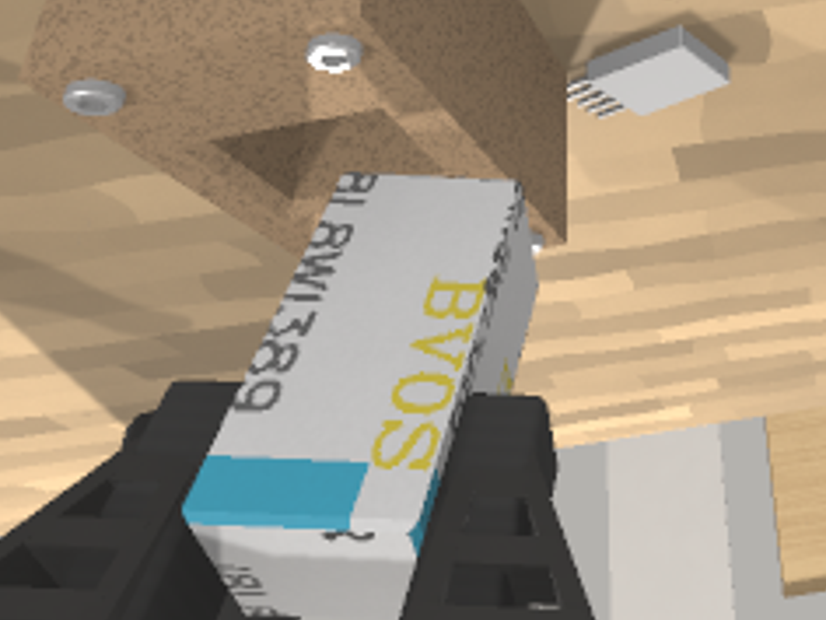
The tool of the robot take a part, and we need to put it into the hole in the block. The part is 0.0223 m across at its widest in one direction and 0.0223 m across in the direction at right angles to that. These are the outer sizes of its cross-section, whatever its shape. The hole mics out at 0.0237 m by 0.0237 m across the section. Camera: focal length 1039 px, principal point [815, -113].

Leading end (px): [447, 227]
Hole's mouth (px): [330, 168]
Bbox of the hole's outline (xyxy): [199, 116, 445, 213]
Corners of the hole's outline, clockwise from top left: [199, 149], [375, 116], [445, 184], [290, 213]
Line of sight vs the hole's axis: 65.4°
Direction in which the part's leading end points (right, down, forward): [0.02, -0.58, 0.82]
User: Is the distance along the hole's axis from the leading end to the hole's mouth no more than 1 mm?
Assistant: No
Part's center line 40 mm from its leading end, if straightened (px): [422, 585]
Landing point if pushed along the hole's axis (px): [454, 139]
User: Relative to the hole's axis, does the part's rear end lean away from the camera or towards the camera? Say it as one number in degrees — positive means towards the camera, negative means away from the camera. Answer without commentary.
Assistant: +12.6
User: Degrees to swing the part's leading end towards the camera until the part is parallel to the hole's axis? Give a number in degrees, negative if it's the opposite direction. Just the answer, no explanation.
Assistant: +12.6
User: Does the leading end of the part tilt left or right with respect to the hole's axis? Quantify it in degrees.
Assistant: Right, 14.1°
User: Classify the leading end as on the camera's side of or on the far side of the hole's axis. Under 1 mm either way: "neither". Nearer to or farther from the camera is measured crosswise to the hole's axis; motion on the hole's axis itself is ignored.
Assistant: Camera's side
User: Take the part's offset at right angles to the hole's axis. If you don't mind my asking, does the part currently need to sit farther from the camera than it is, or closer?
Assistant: farther
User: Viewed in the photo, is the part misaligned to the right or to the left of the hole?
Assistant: Right
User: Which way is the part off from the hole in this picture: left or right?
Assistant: right
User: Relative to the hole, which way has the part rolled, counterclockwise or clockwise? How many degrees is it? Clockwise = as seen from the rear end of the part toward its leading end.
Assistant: Clockwise, 10.8°
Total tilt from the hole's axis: 18.8°
